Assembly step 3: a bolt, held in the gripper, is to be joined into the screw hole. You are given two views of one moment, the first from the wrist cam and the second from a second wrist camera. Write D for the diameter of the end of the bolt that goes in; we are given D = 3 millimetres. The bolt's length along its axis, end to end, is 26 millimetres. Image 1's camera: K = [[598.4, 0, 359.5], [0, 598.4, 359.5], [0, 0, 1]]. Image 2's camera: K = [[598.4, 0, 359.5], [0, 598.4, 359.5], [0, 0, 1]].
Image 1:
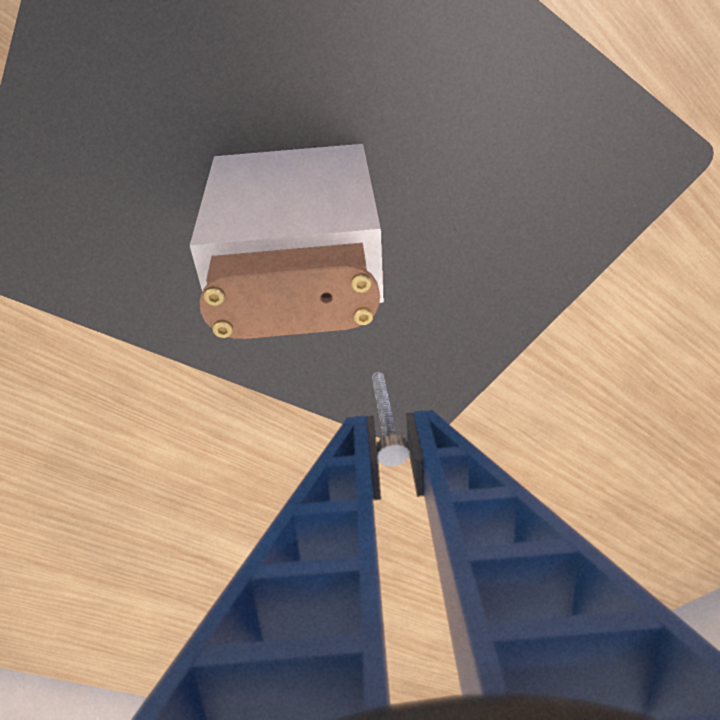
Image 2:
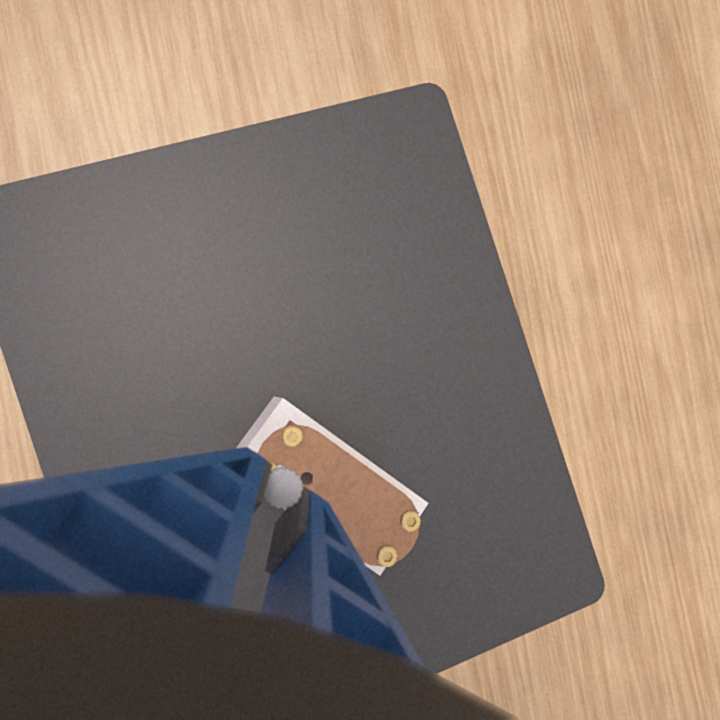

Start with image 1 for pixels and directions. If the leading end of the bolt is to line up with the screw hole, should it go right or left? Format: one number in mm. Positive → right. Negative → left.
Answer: -11.7
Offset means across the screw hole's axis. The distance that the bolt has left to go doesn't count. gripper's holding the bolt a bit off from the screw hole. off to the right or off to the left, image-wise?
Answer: to the right
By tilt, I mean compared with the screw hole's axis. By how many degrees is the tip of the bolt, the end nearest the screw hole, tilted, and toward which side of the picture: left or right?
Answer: 2° to the left
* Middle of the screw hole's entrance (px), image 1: (326, 298)
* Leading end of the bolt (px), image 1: (377, 376)
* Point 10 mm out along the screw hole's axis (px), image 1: (327, 318)
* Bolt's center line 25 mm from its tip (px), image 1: (392, 452)
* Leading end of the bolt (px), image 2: (279, 472)
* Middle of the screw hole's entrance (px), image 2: (306, 478)
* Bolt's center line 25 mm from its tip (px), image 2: (282, 487)
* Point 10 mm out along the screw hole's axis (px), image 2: (310, 483)
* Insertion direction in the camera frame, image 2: [-0.18, 0.05, 0.98]
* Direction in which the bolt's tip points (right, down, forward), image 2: [-0.15, 0.07, 0.99]
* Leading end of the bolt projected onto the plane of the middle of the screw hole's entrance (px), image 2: (273, 455)
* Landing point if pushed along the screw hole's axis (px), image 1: (365, 294)
